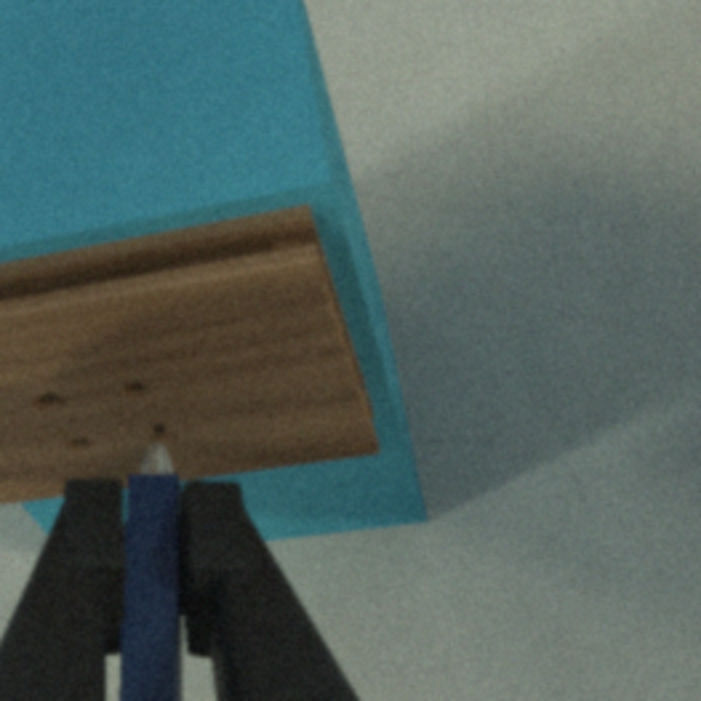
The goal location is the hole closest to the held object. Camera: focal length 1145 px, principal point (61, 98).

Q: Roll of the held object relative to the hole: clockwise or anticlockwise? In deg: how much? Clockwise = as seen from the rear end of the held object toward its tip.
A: Can't tell exactly from this view: probably between 14 degrees clockwise and 28 degrees anticlockwise. I'd look again from closer, or from another side.

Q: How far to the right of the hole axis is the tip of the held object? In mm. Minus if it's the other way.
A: -1

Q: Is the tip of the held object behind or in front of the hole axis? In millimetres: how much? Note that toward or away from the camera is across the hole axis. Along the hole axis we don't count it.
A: Behind, 2 mm

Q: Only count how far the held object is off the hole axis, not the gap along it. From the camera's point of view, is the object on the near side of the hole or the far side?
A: The far side.

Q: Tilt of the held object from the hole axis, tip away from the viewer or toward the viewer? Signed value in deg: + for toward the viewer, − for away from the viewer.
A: -1

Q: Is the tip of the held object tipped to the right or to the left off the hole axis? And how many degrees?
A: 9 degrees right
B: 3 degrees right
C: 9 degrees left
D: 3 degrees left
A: B

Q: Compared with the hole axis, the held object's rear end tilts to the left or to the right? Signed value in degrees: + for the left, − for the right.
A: 3
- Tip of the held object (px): (156, 445)
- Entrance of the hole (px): (160, 432)
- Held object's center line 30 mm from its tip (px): (151, 687)
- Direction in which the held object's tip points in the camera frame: [0.08, -0.71, 0.70]
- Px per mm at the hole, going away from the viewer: 3.7
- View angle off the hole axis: 62 degrees
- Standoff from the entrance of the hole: 1 mm
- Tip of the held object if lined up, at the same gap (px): (160, 437)
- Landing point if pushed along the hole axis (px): (156, 440)
